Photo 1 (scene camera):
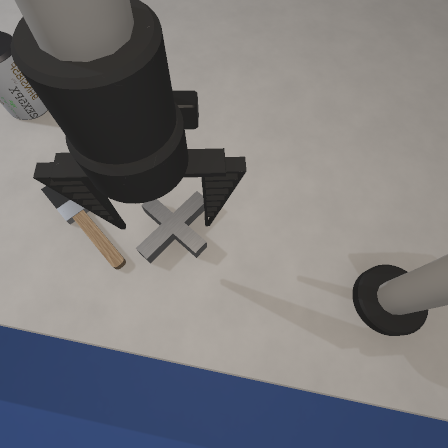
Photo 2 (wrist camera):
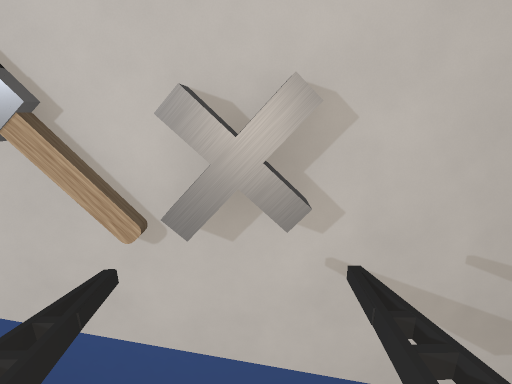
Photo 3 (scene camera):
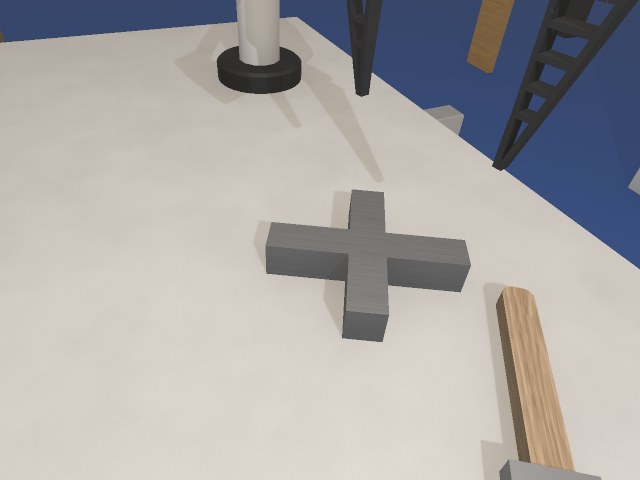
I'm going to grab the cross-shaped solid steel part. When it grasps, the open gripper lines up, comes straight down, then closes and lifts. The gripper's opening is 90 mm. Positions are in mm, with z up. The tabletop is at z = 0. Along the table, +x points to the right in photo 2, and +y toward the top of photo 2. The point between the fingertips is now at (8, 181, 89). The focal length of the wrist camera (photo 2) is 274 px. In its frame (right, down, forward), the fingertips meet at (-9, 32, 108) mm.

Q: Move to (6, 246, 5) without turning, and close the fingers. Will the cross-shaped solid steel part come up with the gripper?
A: No
